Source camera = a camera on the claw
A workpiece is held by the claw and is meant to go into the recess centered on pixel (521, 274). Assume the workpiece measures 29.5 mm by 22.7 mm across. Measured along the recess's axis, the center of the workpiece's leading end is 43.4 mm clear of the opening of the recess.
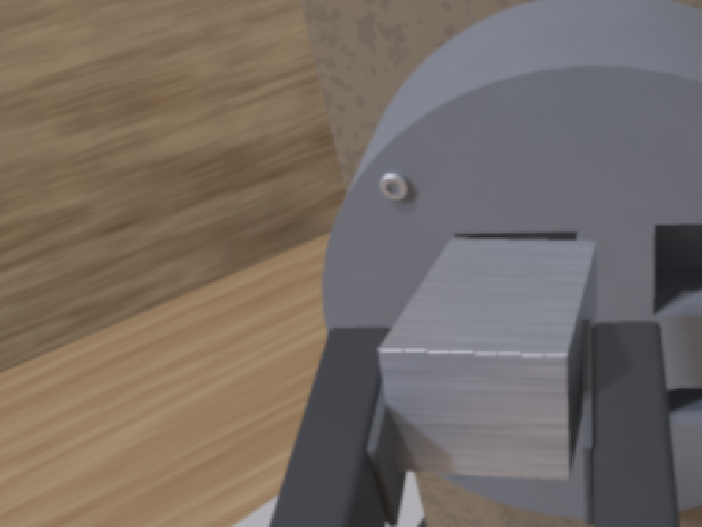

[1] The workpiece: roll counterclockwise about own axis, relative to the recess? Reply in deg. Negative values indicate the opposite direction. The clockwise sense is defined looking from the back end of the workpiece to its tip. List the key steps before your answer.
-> Across its tip, its midline runs from [456, 290] to [596, 294]
Matched to the recess, that would run from [456, 291] to [596, 293]
So it's rolled about 1° clockwise
So: -1
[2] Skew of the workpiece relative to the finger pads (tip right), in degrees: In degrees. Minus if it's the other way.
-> 5
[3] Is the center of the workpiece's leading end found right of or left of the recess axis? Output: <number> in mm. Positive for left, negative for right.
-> -1.7
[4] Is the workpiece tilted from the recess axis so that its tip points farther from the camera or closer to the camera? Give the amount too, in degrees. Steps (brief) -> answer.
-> Tip at [525, 292]
50 mm back along its center line: [478, 413]
If it were straight, that would be at [500, 464]
The difference has a component of 42.5 px closer to the camera
At about 4.33 px/mm, that's 42.5 / 4.33 = 9.8 mm
Its back end leans asin(9.8 / 50) = 11° that way, so its tip points farther from the camera
So: 11° farther
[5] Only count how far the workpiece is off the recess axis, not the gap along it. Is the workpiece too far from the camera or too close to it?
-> Too close to the camera, by 25.5 mm.
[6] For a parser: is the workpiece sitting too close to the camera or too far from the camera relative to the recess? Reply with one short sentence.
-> It is too close to the camera.
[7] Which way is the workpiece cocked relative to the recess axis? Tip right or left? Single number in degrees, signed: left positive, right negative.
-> -6
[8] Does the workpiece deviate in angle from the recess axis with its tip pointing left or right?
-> right
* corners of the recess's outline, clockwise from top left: [457, 236], [576, 234], [580, 310], [469, 311]
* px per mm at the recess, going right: 3.8
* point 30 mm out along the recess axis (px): [510, 345]
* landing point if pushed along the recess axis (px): [540, 188]
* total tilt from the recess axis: 13°
